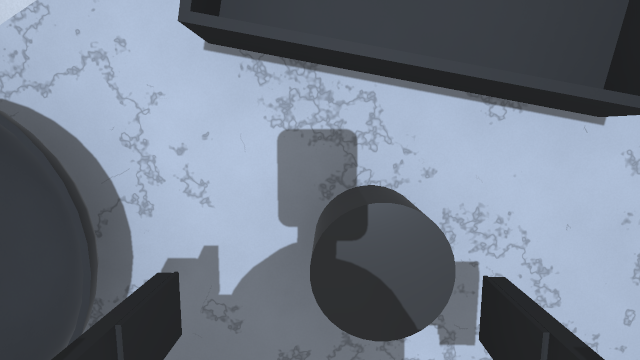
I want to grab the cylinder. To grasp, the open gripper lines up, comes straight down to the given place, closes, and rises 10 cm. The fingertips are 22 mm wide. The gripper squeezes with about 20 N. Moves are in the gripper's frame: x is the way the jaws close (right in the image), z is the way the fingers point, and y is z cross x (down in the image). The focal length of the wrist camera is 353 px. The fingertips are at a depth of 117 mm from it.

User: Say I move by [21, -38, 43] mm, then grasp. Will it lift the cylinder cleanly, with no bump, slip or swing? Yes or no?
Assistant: No
